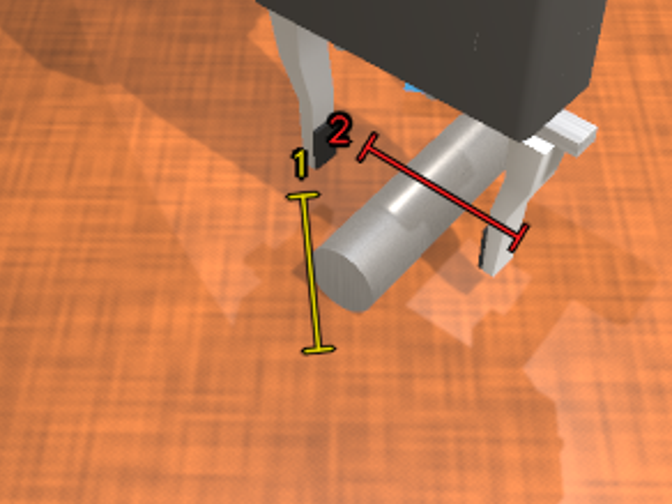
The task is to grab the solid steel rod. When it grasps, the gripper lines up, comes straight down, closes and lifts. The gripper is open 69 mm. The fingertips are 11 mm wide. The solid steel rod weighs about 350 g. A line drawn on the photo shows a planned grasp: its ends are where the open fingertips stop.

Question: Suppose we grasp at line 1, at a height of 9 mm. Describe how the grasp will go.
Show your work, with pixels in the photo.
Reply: Open fingertips: (303, 195) and (318, 349)
Way in: clear.
The fingers overlap it by 15 mm from their tips.
They meet a corner or a slope.
That's too steep for friction to hold.
Answer: It slips out as the fingers close.
